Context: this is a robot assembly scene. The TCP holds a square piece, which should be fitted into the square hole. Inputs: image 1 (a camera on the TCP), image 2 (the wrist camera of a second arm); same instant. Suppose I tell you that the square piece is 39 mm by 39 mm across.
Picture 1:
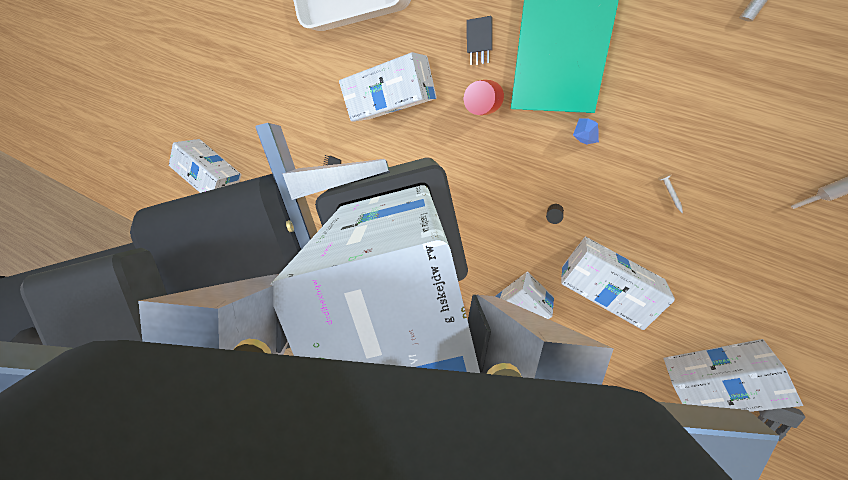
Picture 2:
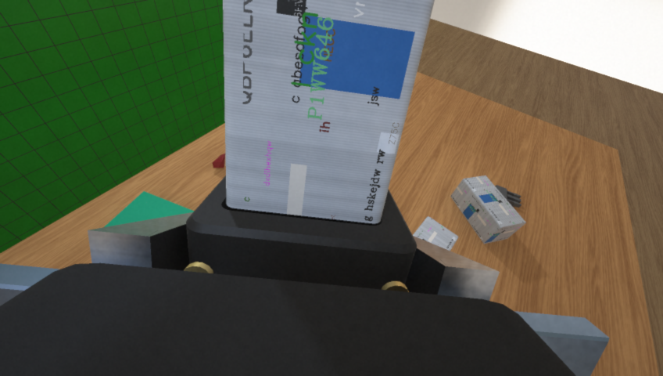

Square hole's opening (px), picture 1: (393,238)
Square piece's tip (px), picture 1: (394,239)
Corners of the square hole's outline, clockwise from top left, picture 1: (334,204), (428,180), (450,269), (362,291)
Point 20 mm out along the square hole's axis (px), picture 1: (392,253)
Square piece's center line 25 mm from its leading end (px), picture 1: (391,259)
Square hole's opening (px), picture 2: (307,184)
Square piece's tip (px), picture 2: (308,183)
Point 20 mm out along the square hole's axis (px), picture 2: (314,119)
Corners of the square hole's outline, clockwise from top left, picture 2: (255,156), (362,169), (384,227), (217,209)
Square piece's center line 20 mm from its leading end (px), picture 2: (315,118)
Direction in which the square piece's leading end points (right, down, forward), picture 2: [-0.13, 0.91, 0.40]
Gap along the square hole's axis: 0 mm
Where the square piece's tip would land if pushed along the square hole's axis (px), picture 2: (308,184)
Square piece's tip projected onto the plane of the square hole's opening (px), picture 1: (394,238)
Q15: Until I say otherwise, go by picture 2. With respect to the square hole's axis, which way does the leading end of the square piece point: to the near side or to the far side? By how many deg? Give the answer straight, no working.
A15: 0°
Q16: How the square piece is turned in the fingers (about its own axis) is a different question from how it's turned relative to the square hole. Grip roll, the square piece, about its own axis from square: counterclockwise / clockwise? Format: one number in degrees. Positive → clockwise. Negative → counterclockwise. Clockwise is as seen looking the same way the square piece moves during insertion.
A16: -22
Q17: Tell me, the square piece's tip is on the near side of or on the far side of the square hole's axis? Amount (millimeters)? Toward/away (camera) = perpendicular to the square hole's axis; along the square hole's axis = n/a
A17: 0 mm
